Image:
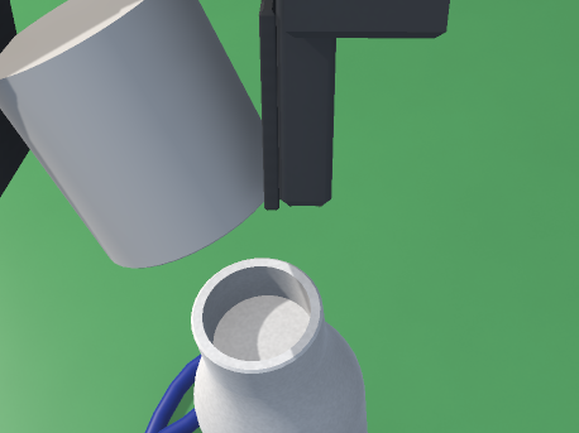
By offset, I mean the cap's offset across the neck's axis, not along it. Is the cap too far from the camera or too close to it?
Too close to the camera, by 2.0 mm.
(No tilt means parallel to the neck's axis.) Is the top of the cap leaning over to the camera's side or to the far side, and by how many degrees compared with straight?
To the far side, 26 degrees.
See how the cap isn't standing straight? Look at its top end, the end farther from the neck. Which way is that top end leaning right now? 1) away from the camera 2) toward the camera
1
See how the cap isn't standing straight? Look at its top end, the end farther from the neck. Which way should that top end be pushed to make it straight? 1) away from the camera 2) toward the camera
2
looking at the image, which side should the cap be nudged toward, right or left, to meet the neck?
right
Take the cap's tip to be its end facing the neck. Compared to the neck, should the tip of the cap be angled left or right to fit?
Left.
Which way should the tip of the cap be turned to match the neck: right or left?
Left
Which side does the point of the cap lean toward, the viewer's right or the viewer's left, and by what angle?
The viewer's right, 13°
